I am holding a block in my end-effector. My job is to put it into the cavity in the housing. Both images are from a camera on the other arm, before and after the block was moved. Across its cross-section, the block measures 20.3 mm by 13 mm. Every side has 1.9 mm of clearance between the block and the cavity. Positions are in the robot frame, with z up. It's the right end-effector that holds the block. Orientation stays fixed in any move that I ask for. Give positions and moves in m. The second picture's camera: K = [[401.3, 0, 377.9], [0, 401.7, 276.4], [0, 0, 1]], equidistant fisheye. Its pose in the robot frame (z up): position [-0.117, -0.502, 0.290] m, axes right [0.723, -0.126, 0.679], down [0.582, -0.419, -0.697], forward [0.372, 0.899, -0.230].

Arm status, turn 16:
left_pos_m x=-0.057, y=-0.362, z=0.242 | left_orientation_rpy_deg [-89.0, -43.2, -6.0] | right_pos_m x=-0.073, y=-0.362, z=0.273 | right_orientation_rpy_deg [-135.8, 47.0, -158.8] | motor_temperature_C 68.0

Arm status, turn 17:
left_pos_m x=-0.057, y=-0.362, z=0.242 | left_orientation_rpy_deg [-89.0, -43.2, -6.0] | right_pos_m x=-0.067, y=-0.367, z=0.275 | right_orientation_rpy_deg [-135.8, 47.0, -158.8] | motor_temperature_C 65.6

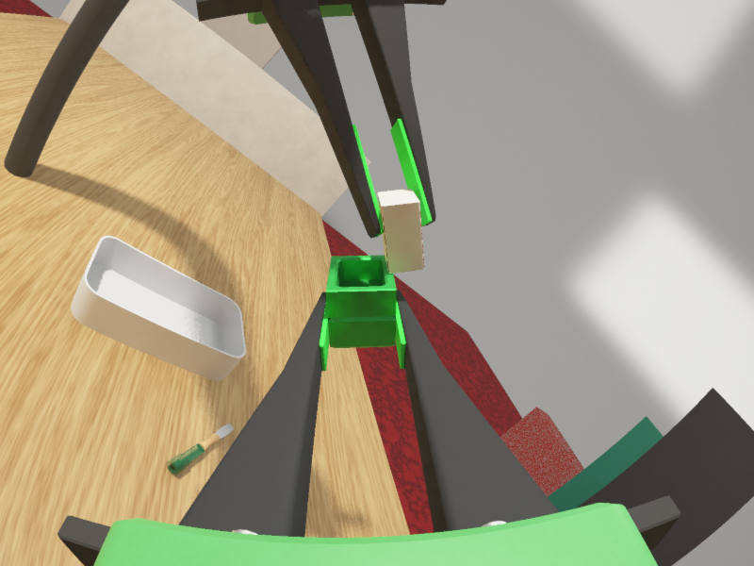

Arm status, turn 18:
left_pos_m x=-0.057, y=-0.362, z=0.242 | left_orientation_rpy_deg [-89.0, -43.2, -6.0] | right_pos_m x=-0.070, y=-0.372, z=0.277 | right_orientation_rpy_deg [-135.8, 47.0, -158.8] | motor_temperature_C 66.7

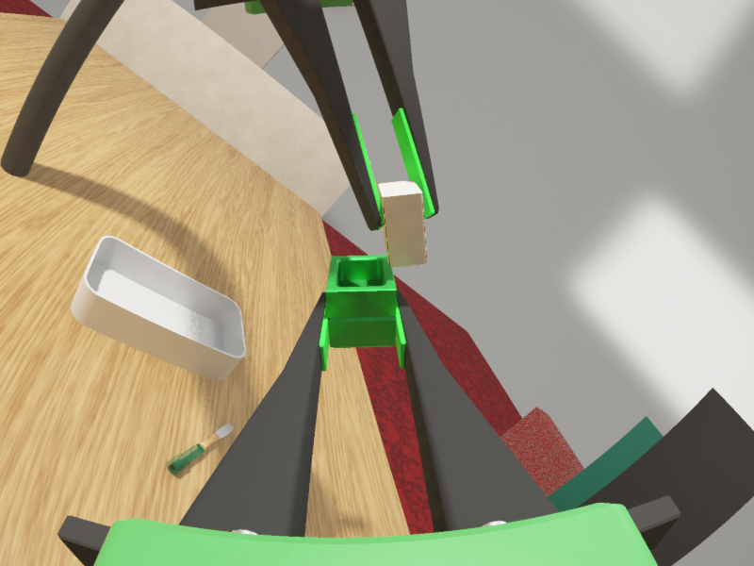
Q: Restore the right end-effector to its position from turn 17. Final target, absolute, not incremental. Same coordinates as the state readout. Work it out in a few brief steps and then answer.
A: Now at x=-0.070, y=-0.372, z=0.277
Move by x=0.003, y=0.005, z=-0.002
x: -0.070 + 0.003 = -0.067
y: -0.372 + 0.005 = -0.367
z: 0.277 - 0.002 = 0.275
Answer: x=-0.067, y=-0.367, z=0.275

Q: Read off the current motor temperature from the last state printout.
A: 66.7 C
